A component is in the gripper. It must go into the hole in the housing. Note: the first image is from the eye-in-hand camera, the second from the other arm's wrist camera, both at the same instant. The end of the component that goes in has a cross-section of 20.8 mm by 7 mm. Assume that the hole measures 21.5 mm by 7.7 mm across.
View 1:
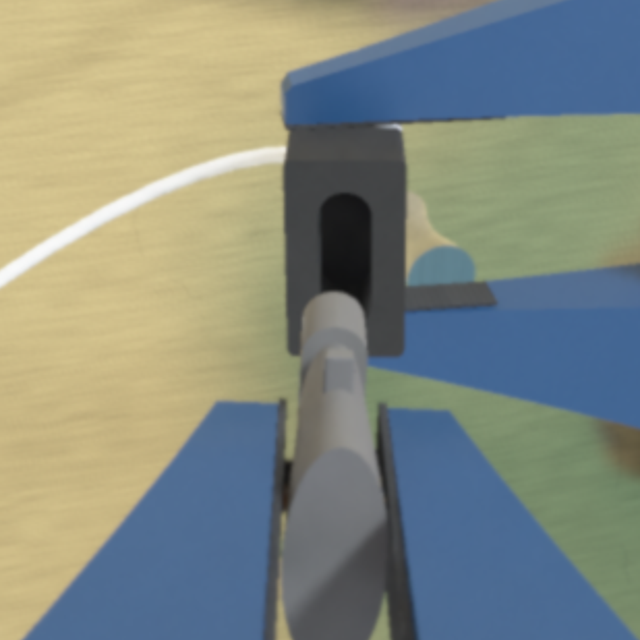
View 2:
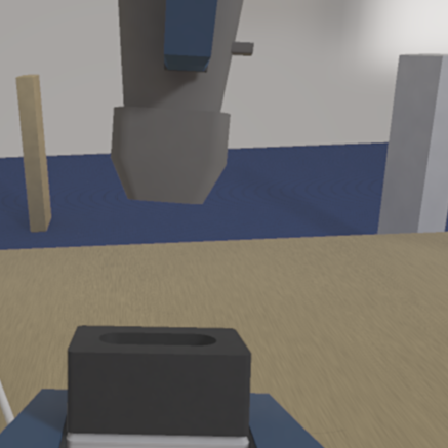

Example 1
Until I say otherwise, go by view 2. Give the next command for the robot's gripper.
Swing the component's tail end 3.1° left, pivoting on its tip. Roll it 3.7° counterclockwise, as seen from its tail end. Shift the component 0.8 mm left and 1.8 mm closer to the camera. Then guide it straight in.

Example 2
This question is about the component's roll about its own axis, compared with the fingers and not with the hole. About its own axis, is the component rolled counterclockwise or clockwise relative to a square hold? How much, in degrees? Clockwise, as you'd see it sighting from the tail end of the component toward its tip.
clockwise, 0.7°
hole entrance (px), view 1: (345, 261)
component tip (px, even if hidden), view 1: (329, 345)
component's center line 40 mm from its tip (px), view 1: (334, 561)
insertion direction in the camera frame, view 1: [0.05, -0.33, 0.94]
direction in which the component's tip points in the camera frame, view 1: [0.02, -0.28, 0.96]
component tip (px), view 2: (164, 201)
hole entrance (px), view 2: (157, 338)
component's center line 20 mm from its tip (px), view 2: (173, 88)
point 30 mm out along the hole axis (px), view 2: (160, 173)
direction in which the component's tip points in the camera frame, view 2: [-0.07, 0.99, 0.12]
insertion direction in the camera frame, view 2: [-0.01, 1.00, 0.09]
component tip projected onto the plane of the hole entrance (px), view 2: (162, 336)
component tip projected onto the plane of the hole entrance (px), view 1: (332, 256)

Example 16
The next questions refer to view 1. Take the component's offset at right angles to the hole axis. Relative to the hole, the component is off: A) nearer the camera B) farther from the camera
A

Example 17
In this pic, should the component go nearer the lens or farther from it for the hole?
Farther
